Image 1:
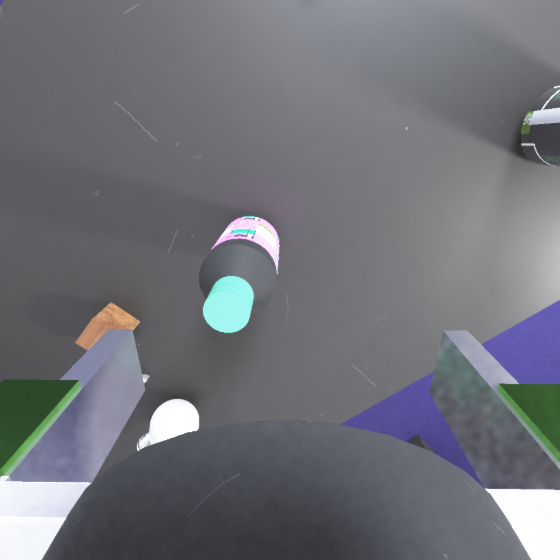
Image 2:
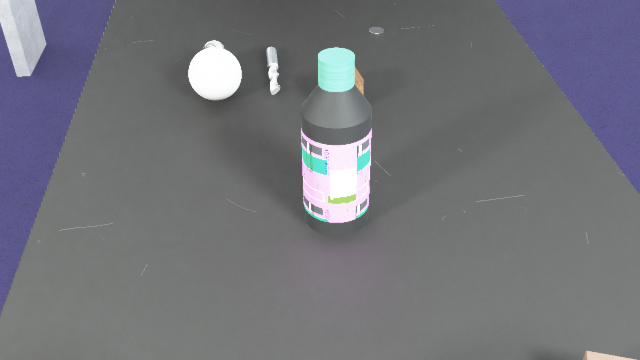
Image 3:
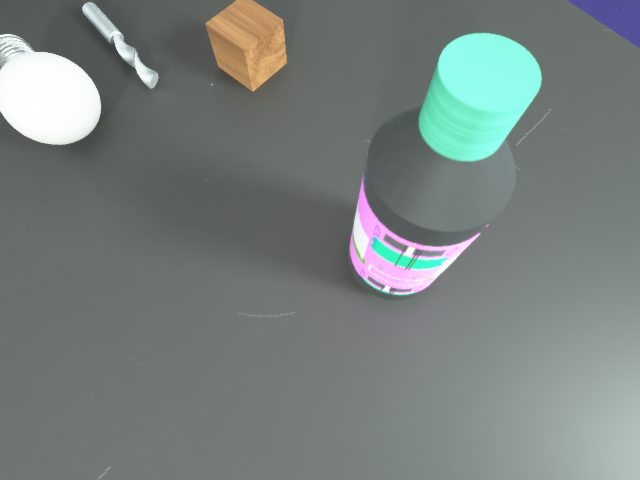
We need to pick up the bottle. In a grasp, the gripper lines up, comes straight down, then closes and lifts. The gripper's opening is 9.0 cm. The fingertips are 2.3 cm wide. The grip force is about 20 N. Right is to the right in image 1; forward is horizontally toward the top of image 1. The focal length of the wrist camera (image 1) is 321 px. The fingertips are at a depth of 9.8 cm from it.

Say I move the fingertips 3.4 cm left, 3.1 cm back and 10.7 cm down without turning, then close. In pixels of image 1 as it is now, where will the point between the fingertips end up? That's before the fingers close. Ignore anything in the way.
(234, 297)

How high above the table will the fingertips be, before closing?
13.6 cm

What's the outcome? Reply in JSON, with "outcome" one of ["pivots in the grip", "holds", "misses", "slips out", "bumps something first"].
{"outcome": "holds"}

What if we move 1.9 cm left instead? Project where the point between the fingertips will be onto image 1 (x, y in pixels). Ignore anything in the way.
(224, 359)

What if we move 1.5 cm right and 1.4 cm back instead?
(331, 397)

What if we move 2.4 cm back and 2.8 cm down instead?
(285, 364)

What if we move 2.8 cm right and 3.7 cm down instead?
(355, 305)
